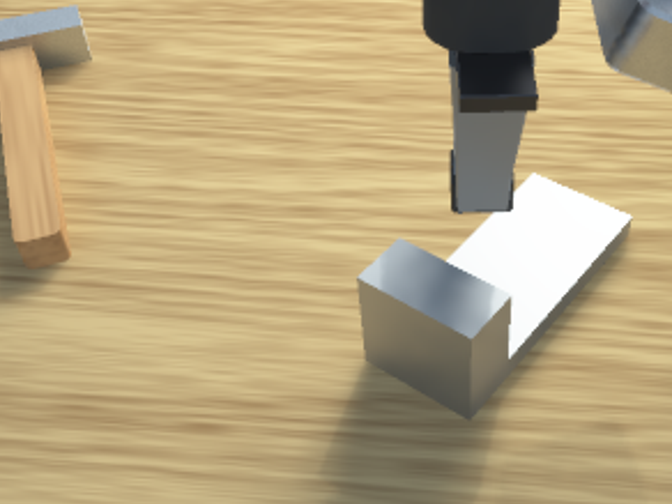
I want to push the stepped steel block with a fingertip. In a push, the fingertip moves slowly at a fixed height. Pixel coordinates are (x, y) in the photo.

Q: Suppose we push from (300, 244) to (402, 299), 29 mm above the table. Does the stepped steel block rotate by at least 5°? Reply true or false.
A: true
